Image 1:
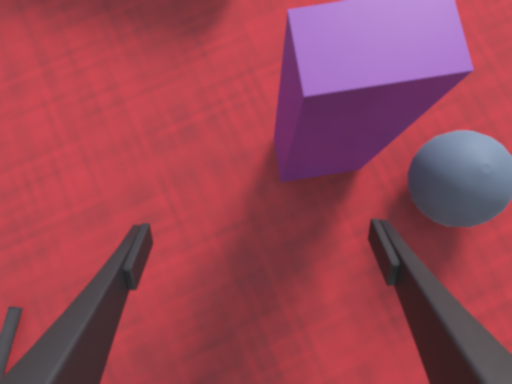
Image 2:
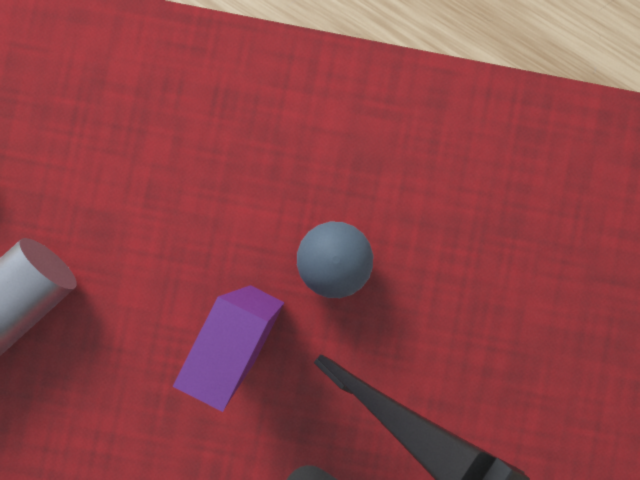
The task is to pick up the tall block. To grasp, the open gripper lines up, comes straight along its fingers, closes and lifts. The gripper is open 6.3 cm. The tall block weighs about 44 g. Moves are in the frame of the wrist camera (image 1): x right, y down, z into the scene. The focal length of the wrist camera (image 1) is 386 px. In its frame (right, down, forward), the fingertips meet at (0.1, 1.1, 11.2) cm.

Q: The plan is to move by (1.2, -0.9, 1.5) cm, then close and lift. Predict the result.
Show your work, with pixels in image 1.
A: Open fingertips: (200, 200) and (391, 196)
Their height above the table: 2.6 cm
Way in: clear.
Between the pads: nothing. They close 1.0 cm to the side of it.
Answer: The fingers miss it, and close on air.
